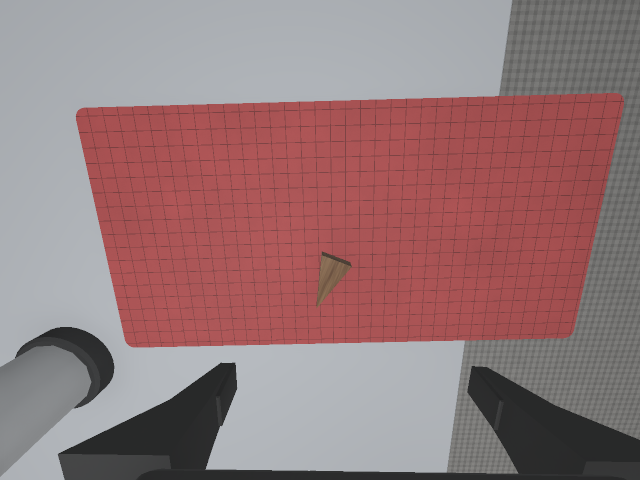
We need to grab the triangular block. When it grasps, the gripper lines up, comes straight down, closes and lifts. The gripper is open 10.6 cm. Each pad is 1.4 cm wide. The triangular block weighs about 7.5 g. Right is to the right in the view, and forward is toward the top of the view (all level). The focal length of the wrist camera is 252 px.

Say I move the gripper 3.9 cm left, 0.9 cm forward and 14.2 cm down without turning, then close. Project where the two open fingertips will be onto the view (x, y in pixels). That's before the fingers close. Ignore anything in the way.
(243, 261) and (349, 263)

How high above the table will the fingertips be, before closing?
0.8 cm

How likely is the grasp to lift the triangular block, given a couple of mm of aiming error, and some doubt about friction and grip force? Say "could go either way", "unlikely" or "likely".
could go either way

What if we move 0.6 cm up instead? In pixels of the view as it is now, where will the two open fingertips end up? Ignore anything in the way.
(232, 385) and (476, 389)

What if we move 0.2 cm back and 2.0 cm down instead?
(249, 350) and (446, 353)

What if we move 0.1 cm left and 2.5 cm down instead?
(250, 341) and (441, 344)
